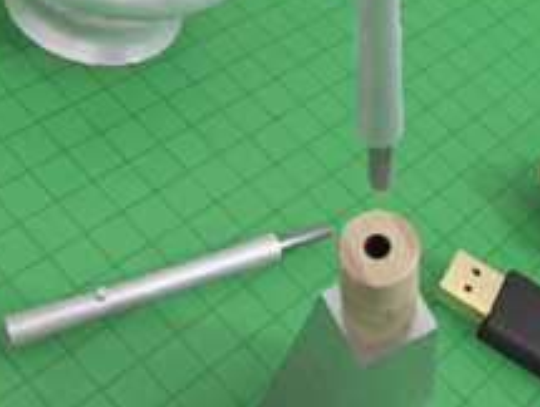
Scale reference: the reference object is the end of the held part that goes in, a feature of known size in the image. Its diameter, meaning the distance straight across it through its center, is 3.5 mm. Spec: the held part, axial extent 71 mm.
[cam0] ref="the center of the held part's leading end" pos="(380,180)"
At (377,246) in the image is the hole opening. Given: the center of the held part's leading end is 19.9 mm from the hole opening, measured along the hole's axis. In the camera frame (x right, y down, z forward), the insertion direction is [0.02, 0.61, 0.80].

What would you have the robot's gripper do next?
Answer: Move the held part 1 mm left. Then guide it straight in.
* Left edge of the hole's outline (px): (364,246)
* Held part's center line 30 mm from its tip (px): (377,54)
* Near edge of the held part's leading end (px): (380,191)
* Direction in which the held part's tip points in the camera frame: [0.02, 0.60, 0.80]
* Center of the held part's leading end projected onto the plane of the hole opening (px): (381,244)
